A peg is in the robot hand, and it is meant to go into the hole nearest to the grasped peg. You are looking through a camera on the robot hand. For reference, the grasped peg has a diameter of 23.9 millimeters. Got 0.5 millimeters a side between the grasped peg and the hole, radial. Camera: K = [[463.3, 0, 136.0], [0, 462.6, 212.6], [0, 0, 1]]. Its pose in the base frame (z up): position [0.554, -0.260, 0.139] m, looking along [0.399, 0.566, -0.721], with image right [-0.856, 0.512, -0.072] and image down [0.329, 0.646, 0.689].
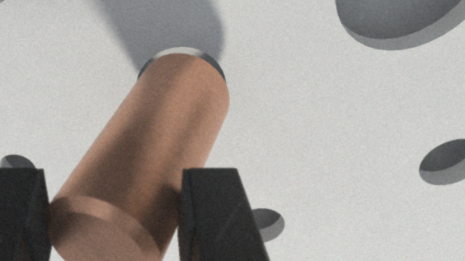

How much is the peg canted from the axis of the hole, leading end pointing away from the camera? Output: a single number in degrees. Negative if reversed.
-2.8
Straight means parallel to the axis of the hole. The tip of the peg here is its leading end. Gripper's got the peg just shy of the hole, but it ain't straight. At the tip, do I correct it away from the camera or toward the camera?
Away
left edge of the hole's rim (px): (135, 92)
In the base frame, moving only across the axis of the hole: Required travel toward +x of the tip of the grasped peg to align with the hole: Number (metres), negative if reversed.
0.003
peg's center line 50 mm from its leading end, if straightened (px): (187, 231)
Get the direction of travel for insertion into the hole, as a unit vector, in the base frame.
[0.00, 0.00, -1.00]
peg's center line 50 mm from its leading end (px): (107, 230)
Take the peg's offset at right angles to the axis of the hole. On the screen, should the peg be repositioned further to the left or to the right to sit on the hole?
It should be repositioned further to the left.
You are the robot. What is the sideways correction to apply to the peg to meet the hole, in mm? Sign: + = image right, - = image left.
-1 mm
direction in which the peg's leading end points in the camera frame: [0.37, -0.69, 0.62]
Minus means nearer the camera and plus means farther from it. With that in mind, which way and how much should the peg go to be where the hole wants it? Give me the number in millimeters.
+3 mm
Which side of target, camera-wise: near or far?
Near.
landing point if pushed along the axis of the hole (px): (185, 79)
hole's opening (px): (180, 90)
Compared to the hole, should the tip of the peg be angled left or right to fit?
Left.
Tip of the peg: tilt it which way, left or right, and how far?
17.7° to the left
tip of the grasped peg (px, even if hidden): (186, 92)
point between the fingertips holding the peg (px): (114, 202)
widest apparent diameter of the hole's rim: 91 px
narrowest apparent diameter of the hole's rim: 81 px
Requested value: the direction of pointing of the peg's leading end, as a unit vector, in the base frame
[-0.29, 0.10, -0.95]
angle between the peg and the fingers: 22.1°
